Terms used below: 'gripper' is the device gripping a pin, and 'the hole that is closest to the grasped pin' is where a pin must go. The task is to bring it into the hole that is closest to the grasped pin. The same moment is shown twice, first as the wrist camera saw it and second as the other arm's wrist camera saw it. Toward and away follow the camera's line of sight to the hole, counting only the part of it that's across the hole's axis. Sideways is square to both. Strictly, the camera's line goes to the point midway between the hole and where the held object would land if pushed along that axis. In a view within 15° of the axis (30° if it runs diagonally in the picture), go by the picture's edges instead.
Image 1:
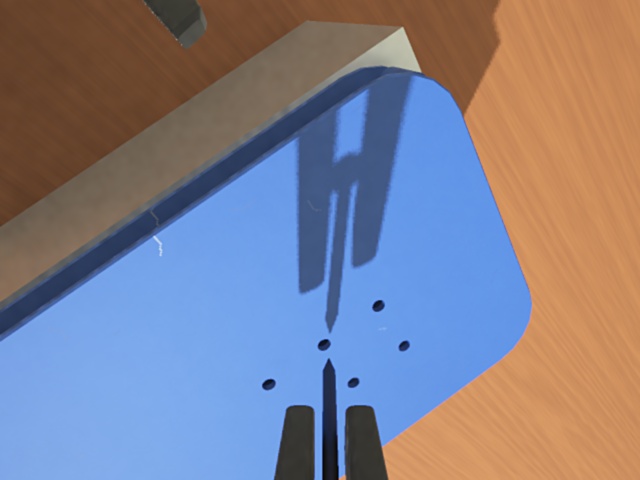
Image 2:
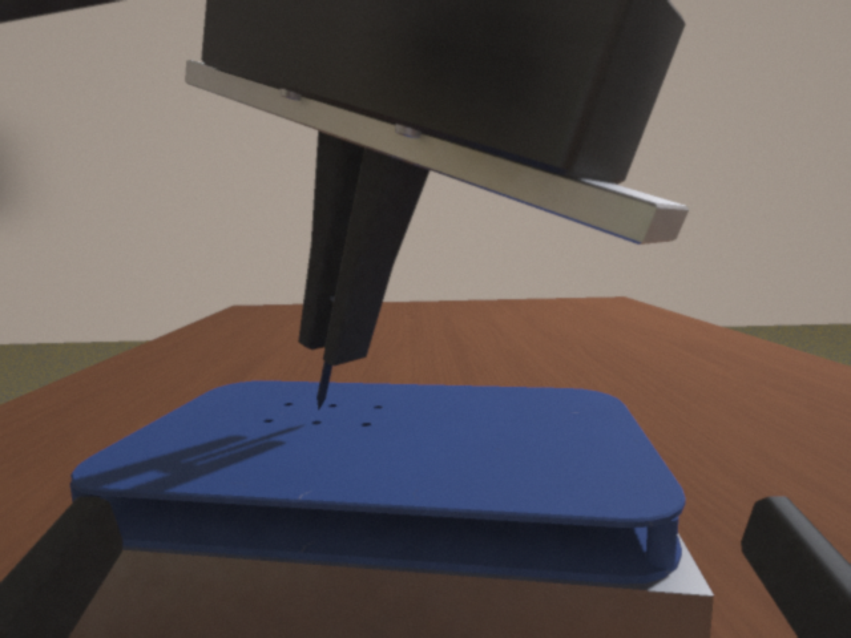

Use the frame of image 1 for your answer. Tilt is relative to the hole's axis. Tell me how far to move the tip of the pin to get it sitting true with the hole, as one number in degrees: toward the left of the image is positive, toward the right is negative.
18°
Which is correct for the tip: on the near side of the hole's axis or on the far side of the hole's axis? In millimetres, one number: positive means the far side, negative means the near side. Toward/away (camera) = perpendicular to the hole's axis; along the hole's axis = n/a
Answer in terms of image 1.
0.7
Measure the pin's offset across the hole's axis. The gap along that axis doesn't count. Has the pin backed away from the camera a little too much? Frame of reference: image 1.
Yes
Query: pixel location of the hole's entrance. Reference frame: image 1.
(324, 344)
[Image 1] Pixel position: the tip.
(328, 358)
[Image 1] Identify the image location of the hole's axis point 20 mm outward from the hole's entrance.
(365, 416)
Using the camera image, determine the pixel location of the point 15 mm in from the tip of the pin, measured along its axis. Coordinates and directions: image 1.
(329, 417)
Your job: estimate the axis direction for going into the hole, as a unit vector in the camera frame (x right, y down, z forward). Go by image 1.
[-0.34, -0.40, 0.85]
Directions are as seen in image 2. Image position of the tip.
(318, 409)
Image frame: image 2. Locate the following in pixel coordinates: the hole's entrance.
(316, 422)
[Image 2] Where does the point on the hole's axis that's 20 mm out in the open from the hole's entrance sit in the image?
(311, 347)
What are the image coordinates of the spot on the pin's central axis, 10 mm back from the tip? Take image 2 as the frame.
(325, 376)
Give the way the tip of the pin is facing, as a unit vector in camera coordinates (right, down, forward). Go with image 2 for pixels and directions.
[-0.25, 0.90, 0.36]
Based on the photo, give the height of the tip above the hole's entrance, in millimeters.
3.3
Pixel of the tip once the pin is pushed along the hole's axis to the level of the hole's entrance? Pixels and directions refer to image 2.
(319, 421)
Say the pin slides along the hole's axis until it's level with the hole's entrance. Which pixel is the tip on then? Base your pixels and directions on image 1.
(323, 348)
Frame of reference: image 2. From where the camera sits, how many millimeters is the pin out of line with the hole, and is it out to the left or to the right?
0.8 mm, to the right
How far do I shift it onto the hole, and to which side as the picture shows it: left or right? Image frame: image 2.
0.8 mm to the left
